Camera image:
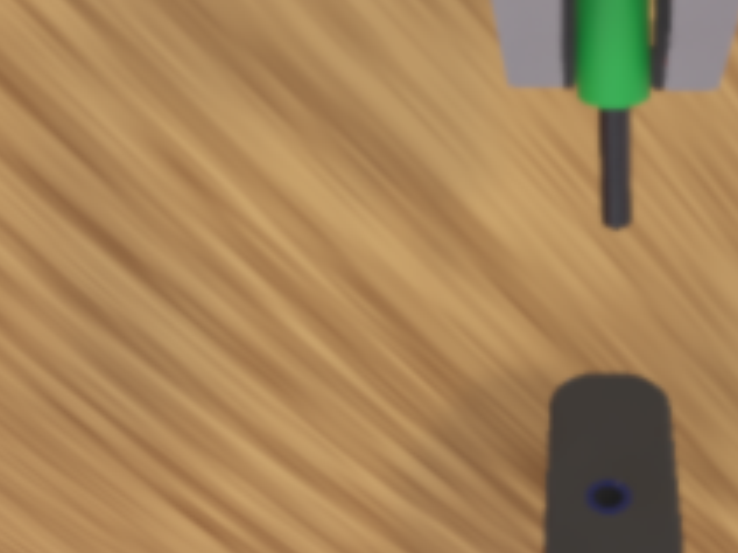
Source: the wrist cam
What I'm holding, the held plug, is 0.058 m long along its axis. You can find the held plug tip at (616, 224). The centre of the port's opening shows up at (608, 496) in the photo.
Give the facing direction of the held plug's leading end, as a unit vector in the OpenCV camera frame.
[0.05, 0.78, 0.62]
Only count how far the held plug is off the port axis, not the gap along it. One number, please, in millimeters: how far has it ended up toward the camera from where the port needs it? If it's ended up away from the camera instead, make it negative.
-3.2 mm
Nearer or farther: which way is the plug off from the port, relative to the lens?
Farther
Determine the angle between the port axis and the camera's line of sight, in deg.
43°
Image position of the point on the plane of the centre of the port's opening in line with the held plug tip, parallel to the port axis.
(606, 481)
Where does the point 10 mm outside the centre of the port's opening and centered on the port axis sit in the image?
(611, 451)
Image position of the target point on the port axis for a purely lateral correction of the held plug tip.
(620, 237)
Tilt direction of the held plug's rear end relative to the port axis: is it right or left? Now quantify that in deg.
left, 3°
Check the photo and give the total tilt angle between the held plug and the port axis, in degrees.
3°
